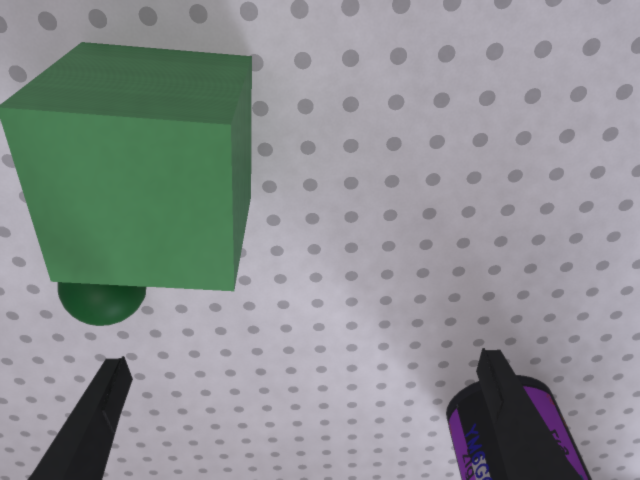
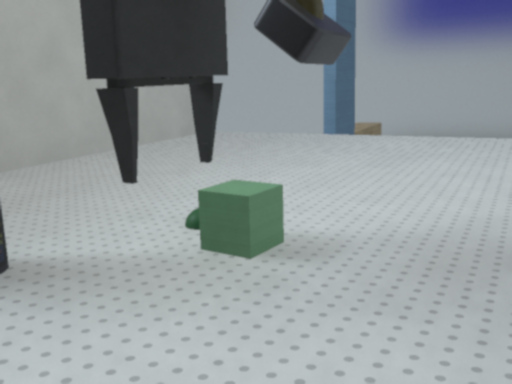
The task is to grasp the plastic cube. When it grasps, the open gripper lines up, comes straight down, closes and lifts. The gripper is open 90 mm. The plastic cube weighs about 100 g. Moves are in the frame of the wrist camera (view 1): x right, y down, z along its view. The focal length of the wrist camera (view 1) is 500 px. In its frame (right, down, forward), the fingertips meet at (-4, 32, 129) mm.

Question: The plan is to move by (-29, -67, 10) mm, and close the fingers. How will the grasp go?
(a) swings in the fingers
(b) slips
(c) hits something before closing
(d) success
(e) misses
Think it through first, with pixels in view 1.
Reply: Open fingertips: (38, 116) and (363, 110)
Their height above the table: 17 mm
Way in: clear.
The fingers overlap it by 31 mm from their tips.
Width at the pads: 50 mm
Once gripped, the pads press on it about 10° from head-on.
Weight: about 100 g
Center of mass: (156, 163), 11 mm horizontally from the middle of where it's gripped
The pads can hold that.
Answer: d

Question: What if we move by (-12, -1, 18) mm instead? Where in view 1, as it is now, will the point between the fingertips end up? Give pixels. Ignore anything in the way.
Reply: (266, 345)

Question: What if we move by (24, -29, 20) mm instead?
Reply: (386, 249)

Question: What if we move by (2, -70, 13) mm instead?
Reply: (312, 103)

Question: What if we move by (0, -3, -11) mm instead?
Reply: (302, 362)

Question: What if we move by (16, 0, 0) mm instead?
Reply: (367, 363)

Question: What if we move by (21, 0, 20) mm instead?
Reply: (376, 347)

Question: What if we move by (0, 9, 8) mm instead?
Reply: (305, 391)
